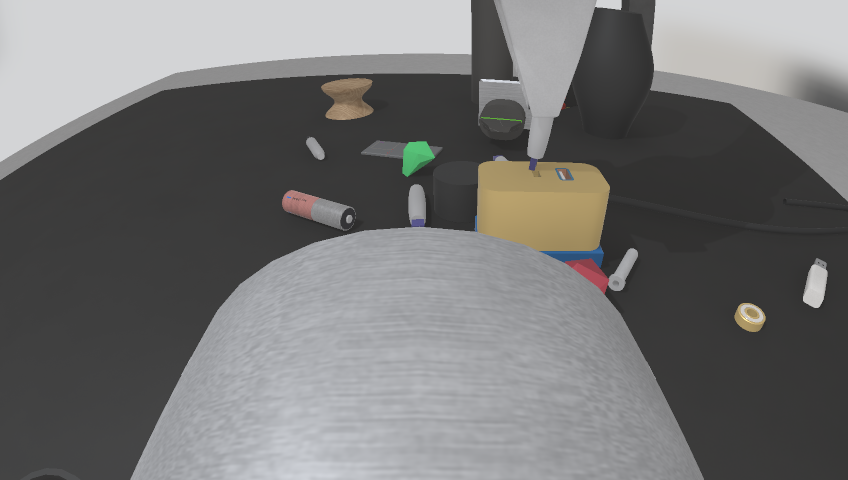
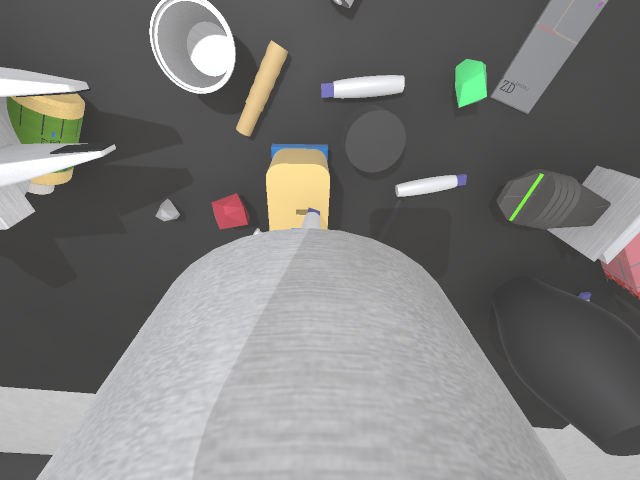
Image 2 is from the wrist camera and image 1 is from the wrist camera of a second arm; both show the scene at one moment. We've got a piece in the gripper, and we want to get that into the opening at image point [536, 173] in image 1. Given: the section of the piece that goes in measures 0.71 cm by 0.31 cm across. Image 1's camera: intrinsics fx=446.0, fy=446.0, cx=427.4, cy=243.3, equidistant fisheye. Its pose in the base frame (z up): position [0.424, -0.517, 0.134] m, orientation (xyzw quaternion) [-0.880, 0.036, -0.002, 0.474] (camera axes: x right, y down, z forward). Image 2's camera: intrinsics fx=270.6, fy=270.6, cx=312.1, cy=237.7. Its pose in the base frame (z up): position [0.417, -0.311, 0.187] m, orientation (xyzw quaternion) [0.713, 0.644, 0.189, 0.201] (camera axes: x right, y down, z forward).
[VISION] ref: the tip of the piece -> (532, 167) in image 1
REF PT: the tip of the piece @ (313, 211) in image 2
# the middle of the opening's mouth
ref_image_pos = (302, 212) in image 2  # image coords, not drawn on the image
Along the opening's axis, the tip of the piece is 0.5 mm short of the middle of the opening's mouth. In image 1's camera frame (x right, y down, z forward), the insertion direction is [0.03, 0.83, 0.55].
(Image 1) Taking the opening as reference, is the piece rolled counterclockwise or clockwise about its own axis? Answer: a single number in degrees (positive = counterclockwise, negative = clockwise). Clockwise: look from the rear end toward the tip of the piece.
-18
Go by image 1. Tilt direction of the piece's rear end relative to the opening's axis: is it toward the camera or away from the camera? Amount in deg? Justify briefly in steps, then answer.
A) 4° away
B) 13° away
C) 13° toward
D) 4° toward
If it were straight, the piece would be seen about 67° from end-on
It's seen about 63° from end-on
Its rear end leans 67 - 63 = 4° toward the camera, so its tip points away from the camera
So: D
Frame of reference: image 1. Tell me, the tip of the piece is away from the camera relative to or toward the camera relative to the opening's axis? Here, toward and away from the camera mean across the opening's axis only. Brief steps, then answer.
Image 1: tip at (532, 167), opening at (536, 173)
Image 2: tip at (313, 211), opening at (302, 212)
Let g be the gap along the axis, d the offset away from image 1's camera, and s the offset to the right in image 1
s ≈ -2.3 mm
In image 1 it looks 2.9 mm out along the axis: 0.91 g + 0.4 d = 2.9
In image 2 it looks 6.3 mm across the axis (right is positive): 0.99 d - 0.15 s = 6.3
Solving: g = 0.5 mm, d = 6.0 mm
So: away
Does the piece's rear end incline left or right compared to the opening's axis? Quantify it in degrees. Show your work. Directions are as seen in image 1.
Tip at (532, 167)
20 mm back along its center line: (540, 131)
If it were straight, that would be at (535, 130)
The difference has a component of 4.7 px right
At about 2.04 px/mm, that's 4.7 / 2.04 = 2.3 mm
Its rear end leans asin(2.3 / 20) = 7° that way, so its tip points left
So: 7° right
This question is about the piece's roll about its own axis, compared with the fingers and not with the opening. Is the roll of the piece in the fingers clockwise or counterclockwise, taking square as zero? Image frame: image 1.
clockwise
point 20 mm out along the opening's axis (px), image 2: (302, 229)
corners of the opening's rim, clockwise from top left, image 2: (296, 209), (309, 209), (309, 215), (296, 214)
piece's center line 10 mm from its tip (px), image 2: (312, 220)
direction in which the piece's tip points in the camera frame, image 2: [0.09, -0.61, 0.79]
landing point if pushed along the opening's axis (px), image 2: (313, 210)
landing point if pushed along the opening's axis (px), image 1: (532, 168)
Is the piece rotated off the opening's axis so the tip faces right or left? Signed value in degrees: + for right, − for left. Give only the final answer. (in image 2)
6
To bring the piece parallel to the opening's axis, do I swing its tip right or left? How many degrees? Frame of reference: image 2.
6° left
